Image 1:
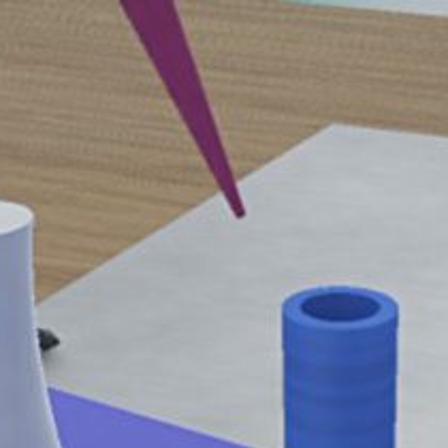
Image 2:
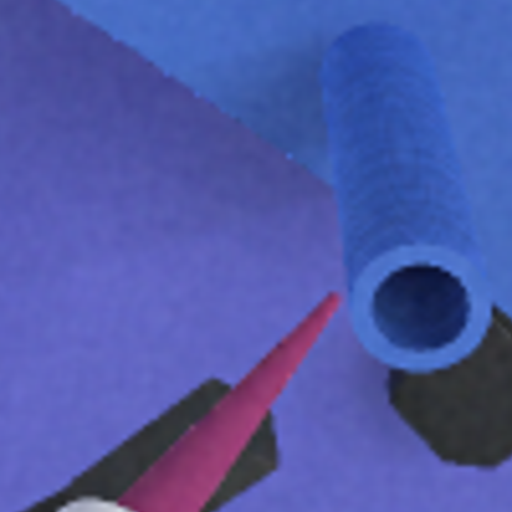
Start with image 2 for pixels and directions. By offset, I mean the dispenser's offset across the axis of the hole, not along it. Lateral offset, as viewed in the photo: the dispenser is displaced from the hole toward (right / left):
Left

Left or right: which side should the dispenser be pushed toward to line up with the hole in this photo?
right

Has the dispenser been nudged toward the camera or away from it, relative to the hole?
Toward it

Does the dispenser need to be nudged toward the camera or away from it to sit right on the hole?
Away from it

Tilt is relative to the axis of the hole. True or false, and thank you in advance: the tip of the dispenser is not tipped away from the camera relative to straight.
True

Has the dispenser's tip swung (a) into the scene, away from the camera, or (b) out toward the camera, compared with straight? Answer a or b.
b

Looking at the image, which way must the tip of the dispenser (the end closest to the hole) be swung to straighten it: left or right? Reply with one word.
left

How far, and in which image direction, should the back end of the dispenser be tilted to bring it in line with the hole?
28° to the right
